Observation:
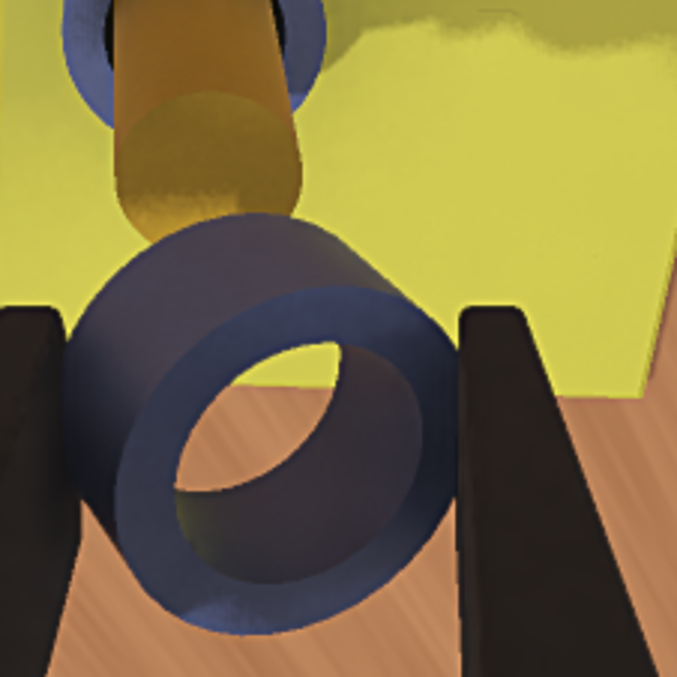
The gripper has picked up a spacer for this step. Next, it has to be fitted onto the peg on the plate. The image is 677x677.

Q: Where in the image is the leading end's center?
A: (226, 380)
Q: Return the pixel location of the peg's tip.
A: (209, 177)
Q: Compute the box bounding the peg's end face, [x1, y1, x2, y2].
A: [114, 92, 302, 259]
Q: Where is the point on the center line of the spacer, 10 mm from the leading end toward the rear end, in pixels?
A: (289, 451)
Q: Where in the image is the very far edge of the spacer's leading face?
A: (243, 529)
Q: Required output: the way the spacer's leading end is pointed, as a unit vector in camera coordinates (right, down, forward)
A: [-0.46, -0.40, 0.79]
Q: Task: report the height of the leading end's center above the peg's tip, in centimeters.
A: 2.74
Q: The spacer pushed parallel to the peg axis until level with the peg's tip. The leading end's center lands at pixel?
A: (208, 190)
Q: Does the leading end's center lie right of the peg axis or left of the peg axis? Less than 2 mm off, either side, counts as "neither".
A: neither
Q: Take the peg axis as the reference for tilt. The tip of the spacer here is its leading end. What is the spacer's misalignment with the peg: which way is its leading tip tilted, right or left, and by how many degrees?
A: Left, 20 degrees
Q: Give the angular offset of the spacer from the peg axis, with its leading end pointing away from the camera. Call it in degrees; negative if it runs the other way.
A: 3
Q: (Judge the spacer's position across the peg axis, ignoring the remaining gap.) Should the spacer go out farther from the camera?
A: No
